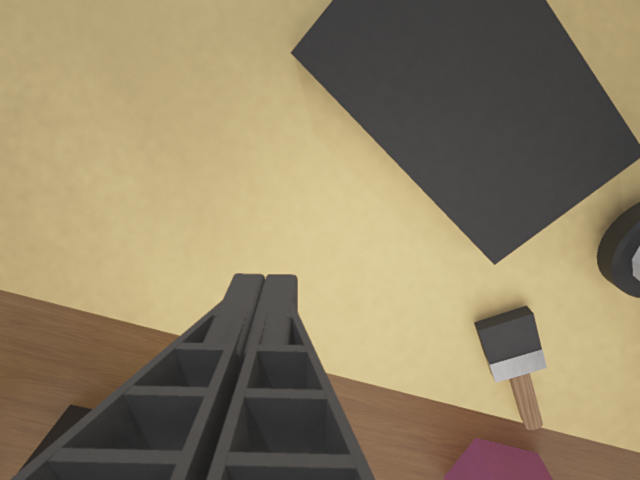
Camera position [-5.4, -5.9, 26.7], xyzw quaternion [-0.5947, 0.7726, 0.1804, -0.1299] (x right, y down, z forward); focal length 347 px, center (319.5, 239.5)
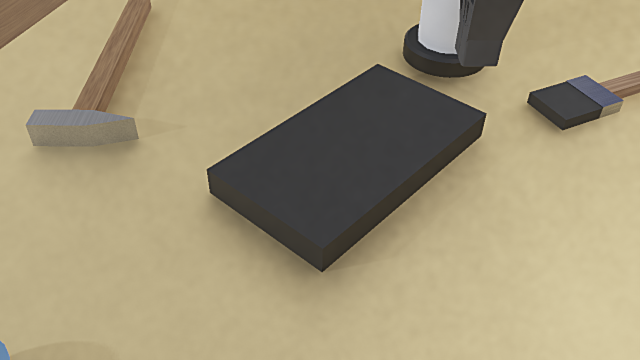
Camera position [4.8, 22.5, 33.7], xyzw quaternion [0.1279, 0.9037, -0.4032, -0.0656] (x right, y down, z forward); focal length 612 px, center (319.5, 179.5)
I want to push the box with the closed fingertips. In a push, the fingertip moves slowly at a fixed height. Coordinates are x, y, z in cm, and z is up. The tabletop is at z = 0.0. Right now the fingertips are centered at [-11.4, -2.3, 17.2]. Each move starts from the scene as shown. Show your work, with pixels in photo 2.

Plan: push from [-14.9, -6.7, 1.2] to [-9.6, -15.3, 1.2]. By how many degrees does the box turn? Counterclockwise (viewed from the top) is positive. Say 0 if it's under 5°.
Center of mass: [354, 151]
Path: [450, 205] to [350, 149]
The line of the push goes through the center of mass.
That leaves almost no lever to turn it.
Answer: 0

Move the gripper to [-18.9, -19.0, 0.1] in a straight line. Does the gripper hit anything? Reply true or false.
Path of the gripper's tip: [475, 56] to [431, 117]
Height above the table: 17.2 cm to 0.1 cm
After 21.6 cm, a finger hits the box at [425, 112].
Answer: true

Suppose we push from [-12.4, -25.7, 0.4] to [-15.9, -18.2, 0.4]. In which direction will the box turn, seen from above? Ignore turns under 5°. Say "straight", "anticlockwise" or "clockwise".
Center of mass: [354, 151]
Path: [342, 87] to [405, 125]
Looking along the push, its line passes 6.9 cm left of the center of mass.
Pushing on the left turns it clockwise.
Answer: clockwise
